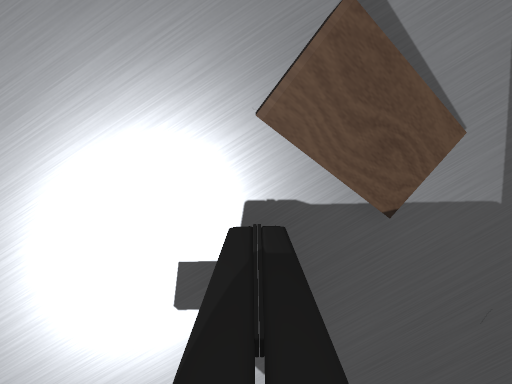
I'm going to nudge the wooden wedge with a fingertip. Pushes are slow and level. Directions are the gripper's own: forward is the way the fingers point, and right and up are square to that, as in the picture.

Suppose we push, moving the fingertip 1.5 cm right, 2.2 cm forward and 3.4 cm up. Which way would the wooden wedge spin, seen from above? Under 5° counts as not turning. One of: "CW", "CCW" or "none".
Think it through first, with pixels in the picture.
The push goes from (257, 235) to (307, 100).
In the picture, it goes mostly up.
The center of mass is at (348, 108).
The push's line passes left of the center of mass.
Pushing up, left of the center of mass, turns it clockwise.
Answer: CW

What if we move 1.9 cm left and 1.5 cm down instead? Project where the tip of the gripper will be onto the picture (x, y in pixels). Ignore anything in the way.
(201, 263)
